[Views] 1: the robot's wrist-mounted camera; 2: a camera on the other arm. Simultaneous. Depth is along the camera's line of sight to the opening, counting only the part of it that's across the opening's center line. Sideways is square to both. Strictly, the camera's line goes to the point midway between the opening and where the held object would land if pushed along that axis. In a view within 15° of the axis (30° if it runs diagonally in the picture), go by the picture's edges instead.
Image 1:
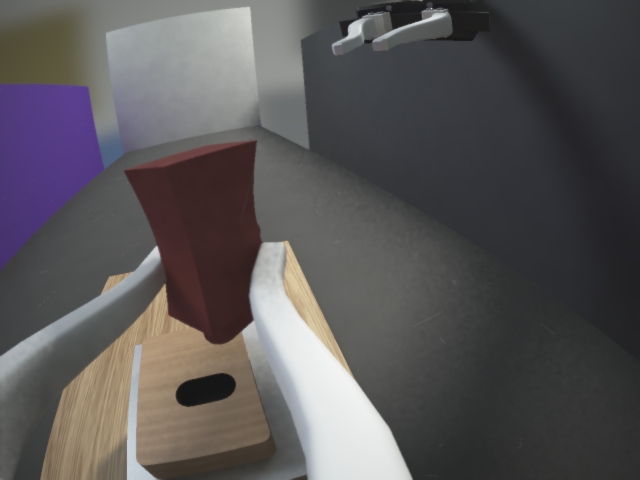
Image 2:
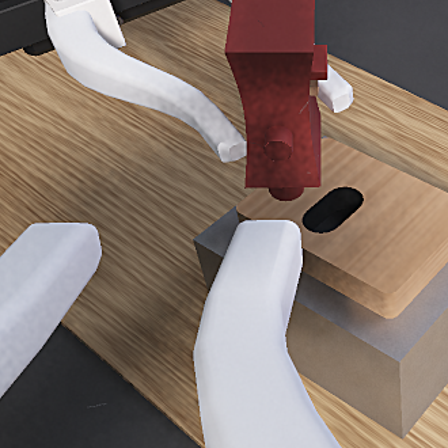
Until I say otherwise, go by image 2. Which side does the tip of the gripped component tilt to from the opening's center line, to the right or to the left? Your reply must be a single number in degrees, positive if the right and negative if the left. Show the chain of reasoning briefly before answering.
Tip at (287,176)
50 mm back along its center line: (274,39)
If it were straight, that would be at (264,34)
The difference has a component of 9.9 px to the right
At about 3.85 px/mm, that's 9.9 / 3.85 = 2.6 mm
Its tail end leans asin(2.6 / 50) = 3° that way, so its tip points to the left
=> -3
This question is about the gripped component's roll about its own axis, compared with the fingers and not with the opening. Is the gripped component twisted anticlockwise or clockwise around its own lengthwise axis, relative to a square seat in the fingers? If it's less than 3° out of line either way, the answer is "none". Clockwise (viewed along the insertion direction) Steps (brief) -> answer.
Across its tip, its midline runs from (270,177) to (304,176)
Square in the fingers, that would run from (272,183) to (302,170)
So it's rolled about 31° clockwise
=> clockwise
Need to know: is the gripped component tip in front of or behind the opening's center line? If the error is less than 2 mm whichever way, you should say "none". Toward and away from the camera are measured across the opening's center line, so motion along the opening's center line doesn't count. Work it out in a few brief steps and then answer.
Image 2: tip at (287,176), opening at (333,209)
Image 1: tip at (232,325), opening at (205,389)
Let g be the gap along the axis, d the offset away from image 2's camera, and s the offset to the right in image 2
s ≈ -13.3 mm
In image 2 it looks 11.6 mm out along the axis: 0.73 g + 0.69 d + 0.02 s = 11.6
In image 1 it looks 15.4 mm out along the axis: 0.66 g - 0.38 d + 0.65 s = 15.4
Solving: g = 28.8 mm, d = -13.3 mm
=> in front
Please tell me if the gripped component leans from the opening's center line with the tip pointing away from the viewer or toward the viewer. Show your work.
If it were straight, the gripped component would be seen about 49° from end-on
It's seen about 46° from end-on
Its tail end leans 49 - 46 = 3° toward the viewer, so its tip points away from the viewer
=> away
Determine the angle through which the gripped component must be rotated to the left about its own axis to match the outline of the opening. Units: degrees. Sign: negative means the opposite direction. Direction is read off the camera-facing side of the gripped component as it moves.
+40
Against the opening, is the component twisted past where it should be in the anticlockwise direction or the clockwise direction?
anticlockwise
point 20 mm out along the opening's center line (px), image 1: (188,355)
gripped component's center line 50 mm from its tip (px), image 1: (195,177)
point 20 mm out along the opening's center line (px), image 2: (328,165)
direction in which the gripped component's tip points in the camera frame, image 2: [-0.06, 0.69, 0.72]
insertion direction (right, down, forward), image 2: [0.00, 0.72, 0.70]
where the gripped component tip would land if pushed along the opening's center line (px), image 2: (297,241)
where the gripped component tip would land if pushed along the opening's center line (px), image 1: (250,377)
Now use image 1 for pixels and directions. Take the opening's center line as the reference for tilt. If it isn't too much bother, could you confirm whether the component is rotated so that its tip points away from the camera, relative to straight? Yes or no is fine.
No
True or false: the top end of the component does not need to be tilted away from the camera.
True
